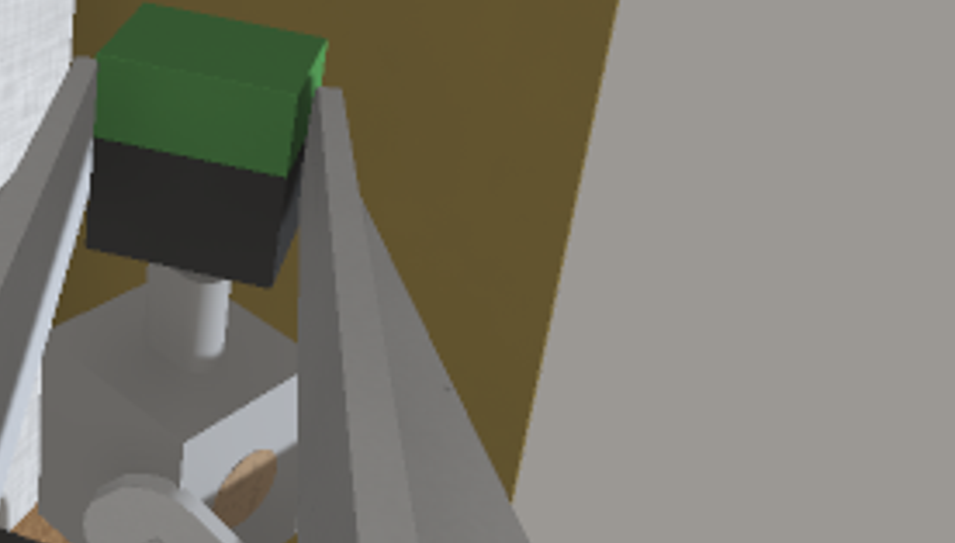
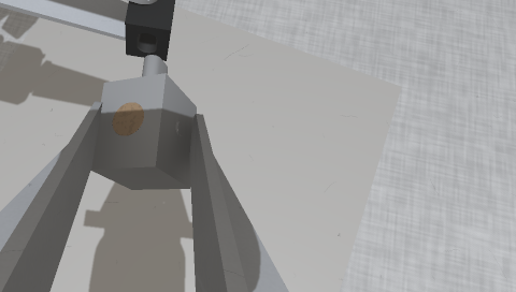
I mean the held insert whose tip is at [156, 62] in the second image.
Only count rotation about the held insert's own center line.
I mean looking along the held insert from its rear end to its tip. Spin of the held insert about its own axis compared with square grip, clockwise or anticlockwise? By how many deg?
anticlockwise, 30°

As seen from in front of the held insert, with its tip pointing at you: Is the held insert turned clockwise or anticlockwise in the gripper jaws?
clockwise

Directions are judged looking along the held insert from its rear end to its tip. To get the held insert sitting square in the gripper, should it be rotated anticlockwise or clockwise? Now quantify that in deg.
clockwise, 30°
